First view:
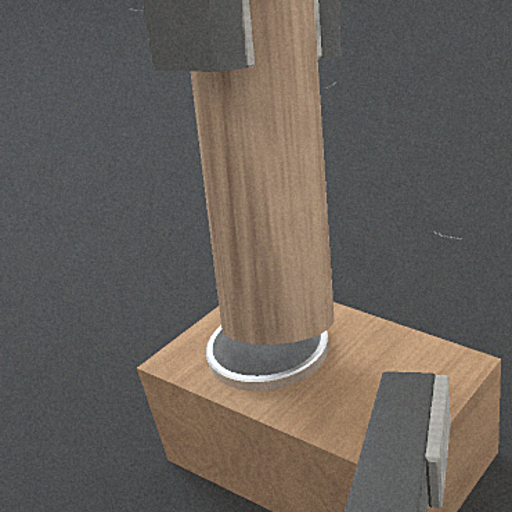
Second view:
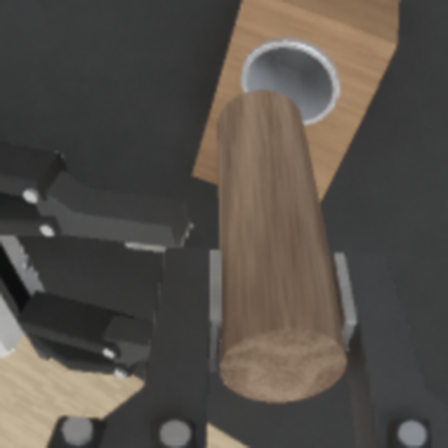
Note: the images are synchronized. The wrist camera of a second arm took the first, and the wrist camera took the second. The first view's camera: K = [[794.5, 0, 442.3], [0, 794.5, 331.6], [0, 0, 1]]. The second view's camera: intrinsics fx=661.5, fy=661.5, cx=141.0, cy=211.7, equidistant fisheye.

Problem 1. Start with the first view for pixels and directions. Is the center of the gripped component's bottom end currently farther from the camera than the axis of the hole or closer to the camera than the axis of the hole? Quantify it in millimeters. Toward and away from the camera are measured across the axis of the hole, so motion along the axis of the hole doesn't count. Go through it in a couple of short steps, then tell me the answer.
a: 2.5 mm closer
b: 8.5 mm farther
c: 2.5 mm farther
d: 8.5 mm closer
The first view: tip at x=278, y=322, hole at x=267, y=340
The second view: tip at x=260, y=126, hole at x=289, y=86
Let g be the gap along the axis, d the offset away from the first view's camera, and s the offset to the right in the first view
s ≈ 3.1 mm
In the first view it looks 3.2 mm out along the axis: 0.8 g + 0.61 d - 0.01 s = 3.2
In the second view it looks 12.6 mm out along the axis: 0.57 g - 0.56 d + 0.6 s = 12.6
Solving: g = 10.5 mm, d = -8.5 mm
Answer: d
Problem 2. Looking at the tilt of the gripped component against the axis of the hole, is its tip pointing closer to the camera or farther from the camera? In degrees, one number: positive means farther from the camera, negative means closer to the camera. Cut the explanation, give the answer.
-15
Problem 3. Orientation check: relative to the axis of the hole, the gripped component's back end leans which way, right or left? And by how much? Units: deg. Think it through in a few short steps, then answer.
Tip at x=278, y=322
50 mm back along its center line: x=255, y=69
If it were straight, that would be at x=234, y=87
The difference has a component of 25.7 px right
At about 5.78 px/mm, that's 25.7 / 5.78 = 4.4 mm
Its back end leans asin(4.4 / 50) = 5° that way, so its tip points left
Answer: Right, 5°
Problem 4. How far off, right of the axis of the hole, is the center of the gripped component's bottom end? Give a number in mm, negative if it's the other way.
3.1
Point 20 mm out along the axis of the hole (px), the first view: x=251, y=265
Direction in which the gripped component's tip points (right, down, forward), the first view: [0.01, 0.93, 0.38]
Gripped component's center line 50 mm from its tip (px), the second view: x=274, y=263
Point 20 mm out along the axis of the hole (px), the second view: x=275, y=130
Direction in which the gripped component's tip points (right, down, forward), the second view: [0.08, -0.66, 0.75]
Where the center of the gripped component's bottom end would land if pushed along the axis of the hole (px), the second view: x=267, y=104
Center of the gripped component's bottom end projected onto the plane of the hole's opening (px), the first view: x=285, y=361
